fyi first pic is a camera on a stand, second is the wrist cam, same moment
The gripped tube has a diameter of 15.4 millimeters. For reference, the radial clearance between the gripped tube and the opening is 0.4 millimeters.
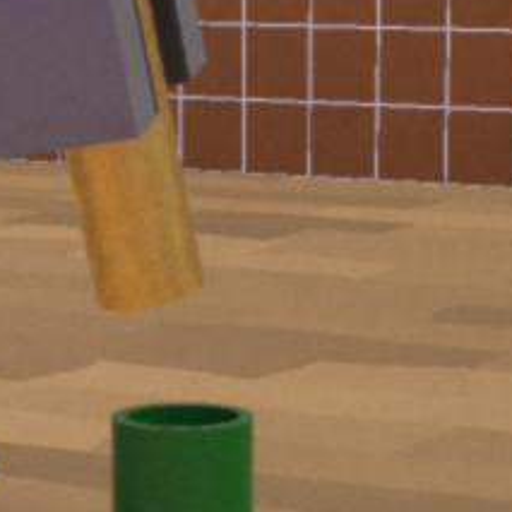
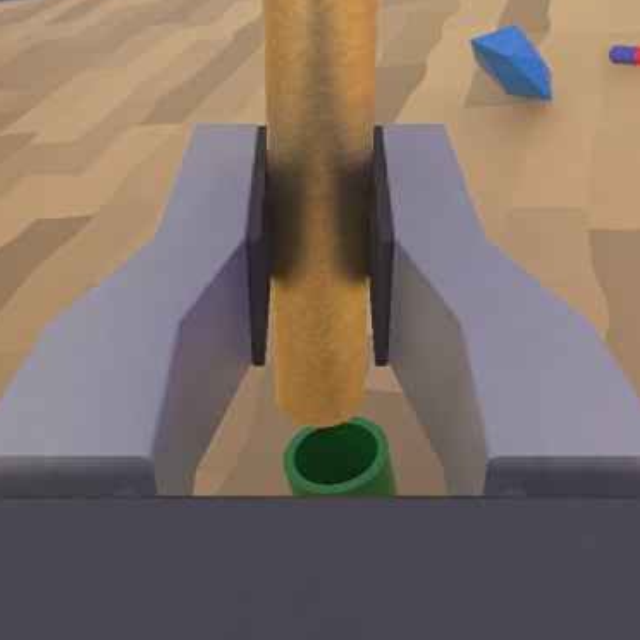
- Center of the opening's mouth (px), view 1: (182, 415)
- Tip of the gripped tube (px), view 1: (150, 291)
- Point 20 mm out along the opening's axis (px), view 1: (182, 274)
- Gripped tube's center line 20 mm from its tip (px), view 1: (121, 153)
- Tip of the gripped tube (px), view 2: (320, 392)
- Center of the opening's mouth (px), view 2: (335, 452)
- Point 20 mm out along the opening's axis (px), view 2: (315, 365)
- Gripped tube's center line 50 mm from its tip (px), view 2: (320, 149)
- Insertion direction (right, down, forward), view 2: [0.19, 0.90, 0.39]
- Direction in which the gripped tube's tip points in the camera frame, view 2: [0.00, 0.85, 0.52]
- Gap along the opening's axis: 0.0175 m
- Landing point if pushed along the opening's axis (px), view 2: (338, 469)
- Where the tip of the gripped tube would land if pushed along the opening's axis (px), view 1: (150, 414)

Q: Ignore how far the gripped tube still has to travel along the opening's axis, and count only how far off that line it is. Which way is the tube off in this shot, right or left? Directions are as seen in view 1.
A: It's off to the left.

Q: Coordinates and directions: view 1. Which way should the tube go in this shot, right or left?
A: It should go right.

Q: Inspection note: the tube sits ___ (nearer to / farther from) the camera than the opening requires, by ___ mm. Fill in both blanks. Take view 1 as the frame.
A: Farther from, 0.7 mm

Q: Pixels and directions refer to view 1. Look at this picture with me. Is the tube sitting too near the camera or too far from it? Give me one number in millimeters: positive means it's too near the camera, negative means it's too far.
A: -0.7 mm

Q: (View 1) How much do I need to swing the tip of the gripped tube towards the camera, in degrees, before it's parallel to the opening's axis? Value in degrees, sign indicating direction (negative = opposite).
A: 8

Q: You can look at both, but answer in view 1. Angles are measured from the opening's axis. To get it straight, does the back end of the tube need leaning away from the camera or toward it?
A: Away from the camera

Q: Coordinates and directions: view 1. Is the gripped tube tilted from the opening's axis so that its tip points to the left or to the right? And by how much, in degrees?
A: Right, 11°
